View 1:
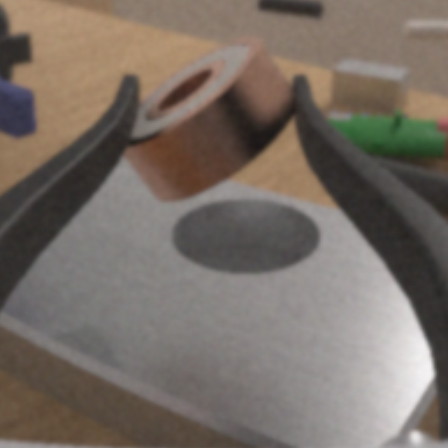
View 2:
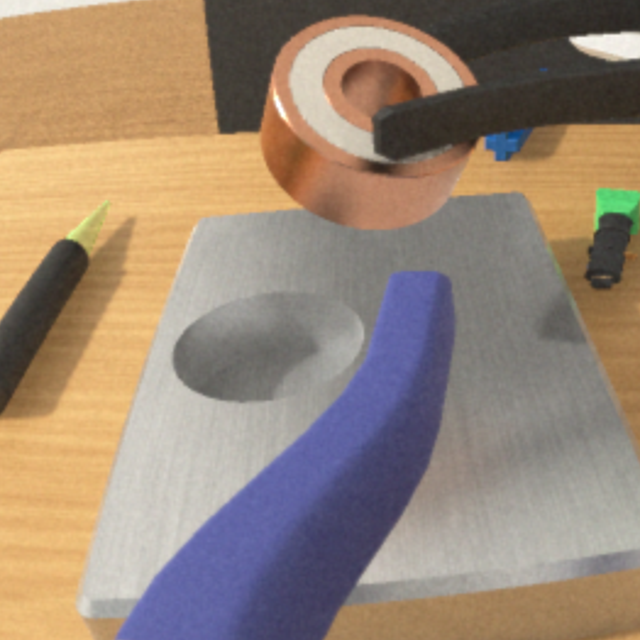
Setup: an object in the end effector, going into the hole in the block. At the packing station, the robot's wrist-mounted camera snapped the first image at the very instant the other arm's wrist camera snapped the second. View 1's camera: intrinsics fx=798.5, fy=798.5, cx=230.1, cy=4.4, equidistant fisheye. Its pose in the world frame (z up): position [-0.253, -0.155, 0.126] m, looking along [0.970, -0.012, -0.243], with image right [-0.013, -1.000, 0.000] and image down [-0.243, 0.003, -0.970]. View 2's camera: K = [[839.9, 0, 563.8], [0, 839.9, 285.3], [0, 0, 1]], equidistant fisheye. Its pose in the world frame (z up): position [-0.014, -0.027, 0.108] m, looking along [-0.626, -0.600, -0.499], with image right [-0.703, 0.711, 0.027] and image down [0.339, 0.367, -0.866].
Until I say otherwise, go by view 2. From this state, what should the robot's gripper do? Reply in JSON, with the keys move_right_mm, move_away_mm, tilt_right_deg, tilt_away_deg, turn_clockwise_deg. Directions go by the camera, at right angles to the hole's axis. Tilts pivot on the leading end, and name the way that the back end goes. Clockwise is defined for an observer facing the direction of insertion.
{"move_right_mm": -23.2, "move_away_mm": -5.3, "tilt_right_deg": -14, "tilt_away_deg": 31, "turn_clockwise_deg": 0}
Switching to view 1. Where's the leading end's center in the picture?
(224, 143)
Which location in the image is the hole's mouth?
(245, 233)
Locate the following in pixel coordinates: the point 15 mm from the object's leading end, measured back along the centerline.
(185, 90)
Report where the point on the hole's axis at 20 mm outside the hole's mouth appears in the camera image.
(246, 166)
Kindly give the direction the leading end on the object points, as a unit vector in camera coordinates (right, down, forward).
[0.56, 0.81, 0.19]
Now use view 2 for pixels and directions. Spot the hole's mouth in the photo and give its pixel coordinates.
(267, 341)
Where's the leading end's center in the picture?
(362, 144)
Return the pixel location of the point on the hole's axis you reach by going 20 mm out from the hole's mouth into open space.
(251, 252)
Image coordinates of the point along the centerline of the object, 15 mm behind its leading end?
(381, 90)
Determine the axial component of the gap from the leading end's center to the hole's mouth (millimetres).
36.7 mm
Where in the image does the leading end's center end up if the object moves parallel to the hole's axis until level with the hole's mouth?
(376, 311)
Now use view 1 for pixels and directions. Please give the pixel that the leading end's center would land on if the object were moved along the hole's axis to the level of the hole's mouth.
(224, 282)
